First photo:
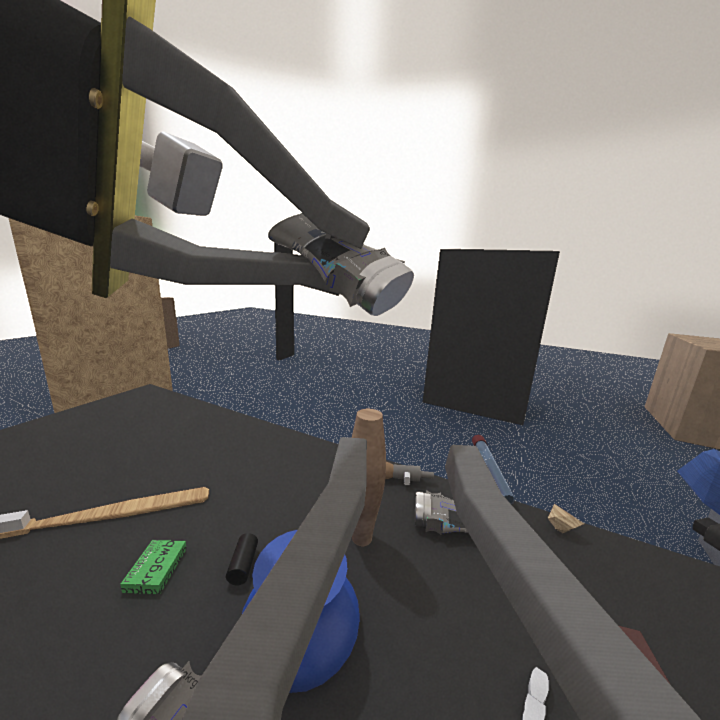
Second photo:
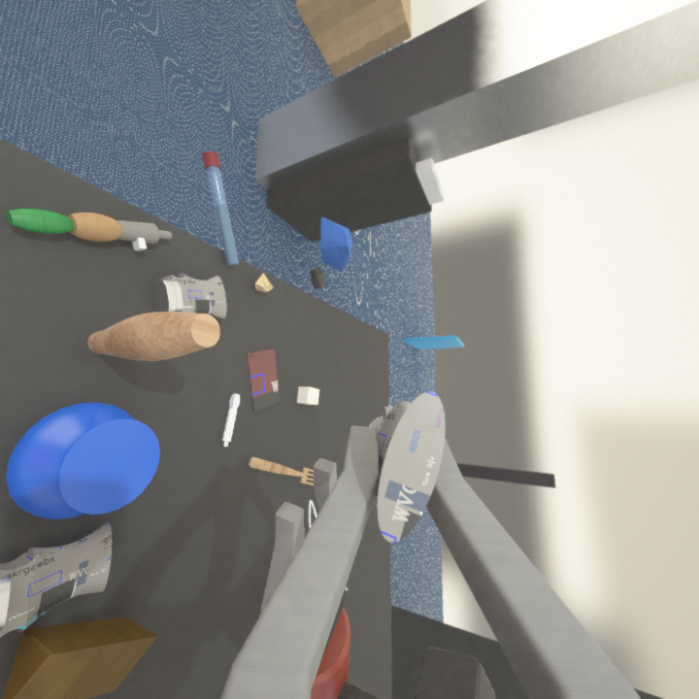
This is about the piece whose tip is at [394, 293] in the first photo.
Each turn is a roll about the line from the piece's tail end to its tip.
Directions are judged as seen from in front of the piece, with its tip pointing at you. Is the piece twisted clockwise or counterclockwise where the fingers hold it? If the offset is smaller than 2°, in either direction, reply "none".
counterclockwise
